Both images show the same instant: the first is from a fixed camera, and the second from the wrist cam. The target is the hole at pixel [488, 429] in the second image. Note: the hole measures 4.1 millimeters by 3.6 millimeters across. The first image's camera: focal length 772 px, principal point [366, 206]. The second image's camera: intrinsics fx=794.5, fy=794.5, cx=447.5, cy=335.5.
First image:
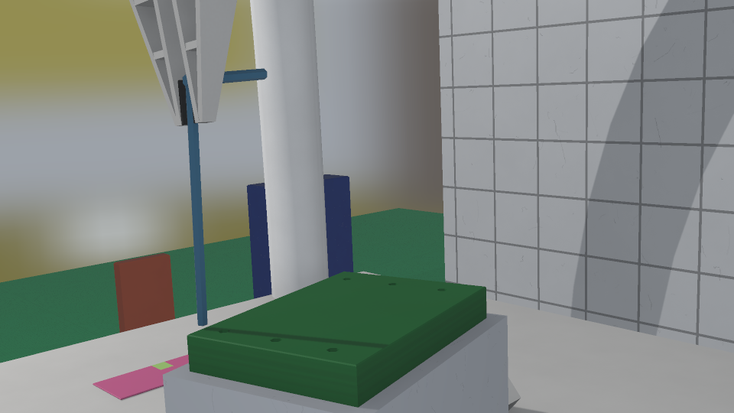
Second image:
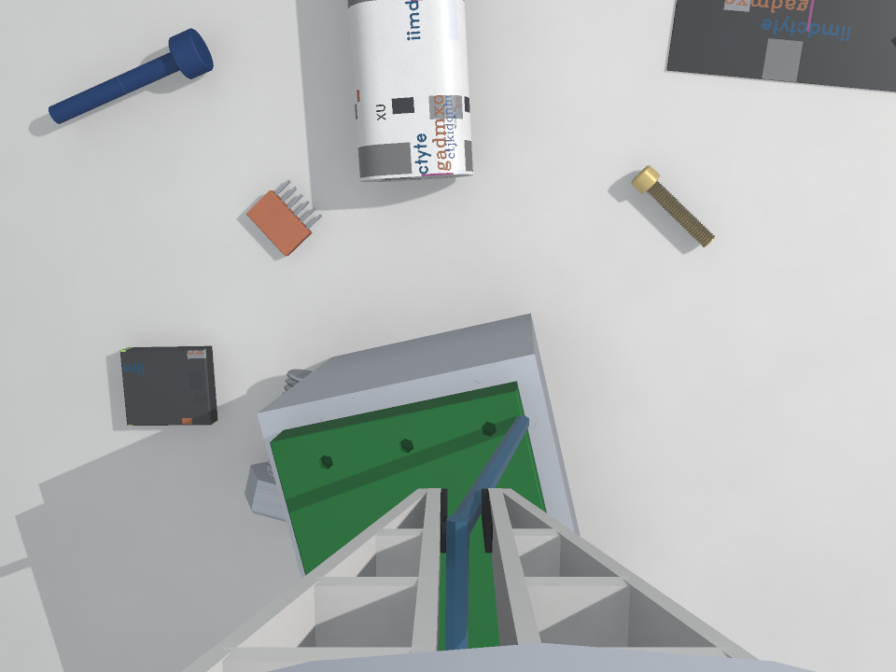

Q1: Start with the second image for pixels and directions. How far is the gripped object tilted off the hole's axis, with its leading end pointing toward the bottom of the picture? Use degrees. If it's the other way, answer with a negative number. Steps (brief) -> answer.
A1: Leading end at [523, 421]
50 mm back along its center line: [492, 473]
If it were straight, that would be at [523, 487]
The difference has a component of 12.5 px toward the top of the picture
At about 4.96 px/mm, that's 12.5 / 4.96 = 2.5 mm
Its tail end leans asin(2.5 / 50) = 3° that way, so its leading end points toward the bottom of the picture
Answer: 3
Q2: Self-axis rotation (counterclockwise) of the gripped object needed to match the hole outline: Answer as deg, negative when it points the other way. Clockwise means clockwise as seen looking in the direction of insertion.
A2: 13
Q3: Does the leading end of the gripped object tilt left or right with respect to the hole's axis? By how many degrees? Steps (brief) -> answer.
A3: Leading end at [523, 421]
50 mm back along its center line: [492, 473]
If it were straight, that would be at [523, 487]
The difference has a component of 31.6 px left
At about 5.17 px/mm, that's 31.6 / 5.17 = 6.1 mm
Its tail end leans asin(6.1 / 50) = 7° that way, so its leading end points right
Answer: Right, 7°
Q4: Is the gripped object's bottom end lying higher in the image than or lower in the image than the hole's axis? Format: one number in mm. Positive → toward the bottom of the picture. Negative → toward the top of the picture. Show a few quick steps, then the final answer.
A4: Leading end at [523, 421], hole at [488, 429]
Gap along the axis ≈ 1.4 mm
Pushed straight in, it lands at [523, 420]
Its miss has a component of 9.9 px toward the top of the picture
Scale that way ≈ 3.77 px/mm
Offset = 9.9 / 3.77 = 2.6 mm
Answer: -2.6
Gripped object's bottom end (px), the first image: [202, 324]
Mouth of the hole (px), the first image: [224, 331]
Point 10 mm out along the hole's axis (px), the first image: [222, 302]
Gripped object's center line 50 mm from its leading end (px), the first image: [195, 183]
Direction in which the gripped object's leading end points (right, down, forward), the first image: [-0.01, 0.96, 0.27]
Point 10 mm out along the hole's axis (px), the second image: [487, 439]
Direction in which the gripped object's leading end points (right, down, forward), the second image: [0.21, -0.10, 0.97]
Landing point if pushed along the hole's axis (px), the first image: [202, 328]
